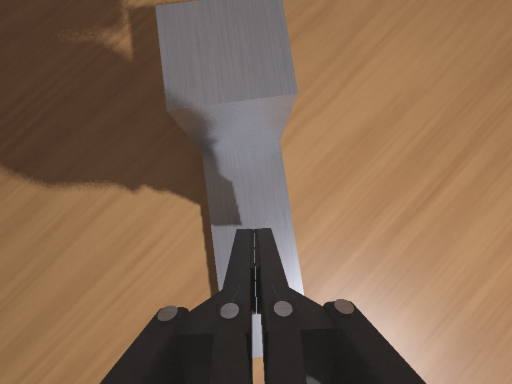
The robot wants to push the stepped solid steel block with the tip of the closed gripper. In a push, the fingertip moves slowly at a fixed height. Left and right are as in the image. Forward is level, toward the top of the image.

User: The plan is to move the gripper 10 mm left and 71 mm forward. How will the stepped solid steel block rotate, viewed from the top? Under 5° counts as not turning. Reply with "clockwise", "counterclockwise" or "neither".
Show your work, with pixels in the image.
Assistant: The push goes from [254, 248] to [234, 105].
In the image, it goes mostly up.
The center of mass is at [242, 160]. Projected to the push's height, it's at [241, 151].
The push's line passes through the center of mass.
Pushing up, through the center of mass, slides it with almost no turn.
Answer: neither

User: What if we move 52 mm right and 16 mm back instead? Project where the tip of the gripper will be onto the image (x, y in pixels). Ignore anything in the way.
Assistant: [365, 281]

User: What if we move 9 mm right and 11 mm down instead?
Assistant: [271, 244]

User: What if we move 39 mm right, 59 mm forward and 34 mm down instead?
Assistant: [313, 148]

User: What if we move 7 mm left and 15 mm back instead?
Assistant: [239, 280]

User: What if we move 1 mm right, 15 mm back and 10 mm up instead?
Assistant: [257, 288]
